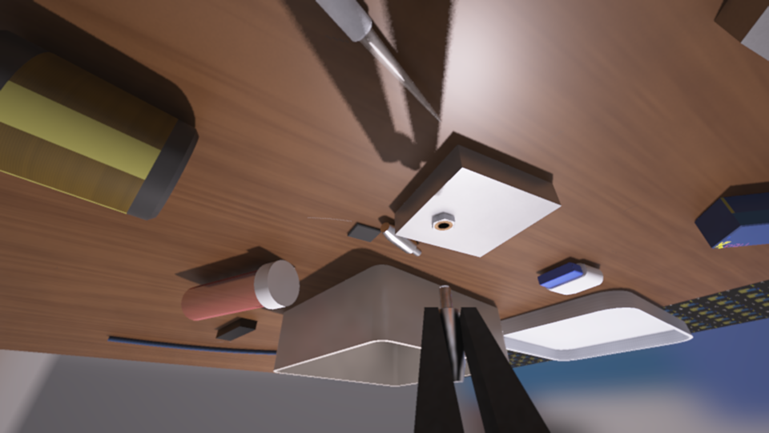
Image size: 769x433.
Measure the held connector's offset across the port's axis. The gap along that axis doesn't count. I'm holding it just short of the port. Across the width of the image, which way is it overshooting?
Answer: To the left.
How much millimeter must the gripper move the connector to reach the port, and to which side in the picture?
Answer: 3.3 mm to the right
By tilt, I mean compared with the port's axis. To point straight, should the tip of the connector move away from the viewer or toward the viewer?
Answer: away
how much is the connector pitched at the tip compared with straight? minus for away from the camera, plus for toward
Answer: +4°
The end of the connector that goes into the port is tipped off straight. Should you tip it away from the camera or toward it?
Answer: away
